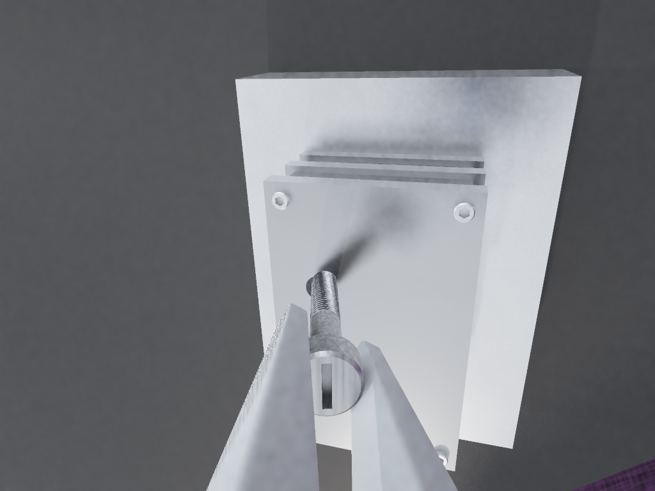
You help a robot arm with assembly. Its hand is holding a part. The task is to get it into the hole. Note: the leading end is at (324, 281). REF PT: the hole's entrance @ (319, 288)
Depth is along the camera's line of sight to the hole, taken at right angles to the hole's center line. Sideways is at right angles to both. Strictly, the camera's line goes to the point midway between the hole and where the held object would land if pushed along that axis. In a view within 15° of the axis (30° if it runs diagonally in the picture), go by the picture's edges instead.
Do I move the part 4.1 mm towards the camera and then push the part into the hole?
No. That move goes the wrong way. Swing the part's tail end 11° left and 14° away from the camera, pivoting on its leading end. Shift the part 4.1 mm away from the camera. Then slide it straight in.
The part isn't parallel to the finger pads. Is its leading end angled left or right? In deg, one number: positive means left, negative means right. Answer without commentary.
0
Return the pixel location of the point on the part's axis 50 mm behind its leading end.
(326, 370)
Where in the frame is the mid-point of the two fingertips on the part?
(328, 334)
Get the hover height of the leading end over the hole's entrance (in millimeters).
1.3 mm
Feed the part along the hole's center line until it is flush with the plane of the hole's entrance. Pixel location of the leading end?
(325, 279)
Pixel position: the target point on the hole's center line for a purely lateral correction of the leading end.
(317, 290)
